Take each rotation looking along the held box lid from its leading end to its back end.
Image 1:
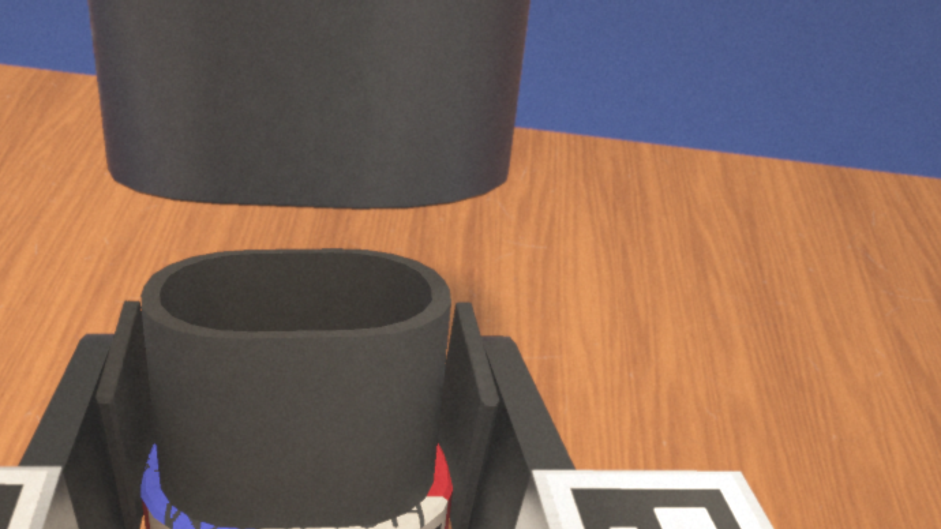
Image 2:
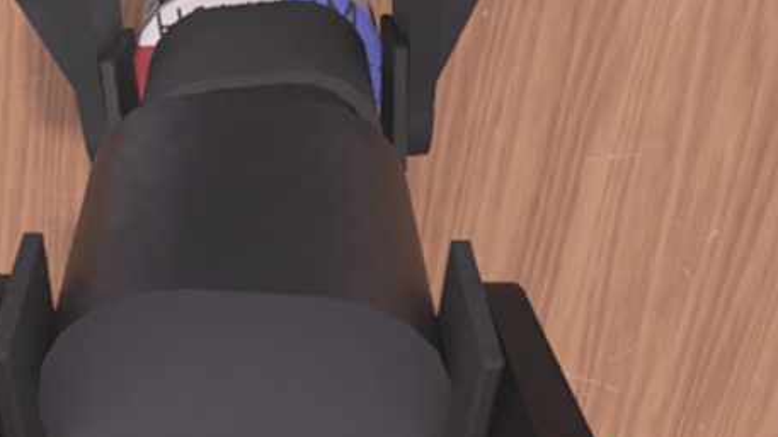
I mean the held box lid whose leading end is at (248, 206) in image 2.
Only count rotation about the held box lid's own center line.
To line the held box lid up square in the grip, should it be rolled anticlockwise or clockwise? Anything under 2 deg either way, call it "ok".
clockwise
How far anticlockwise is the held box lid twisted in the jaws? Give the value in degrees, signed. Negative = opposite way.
3
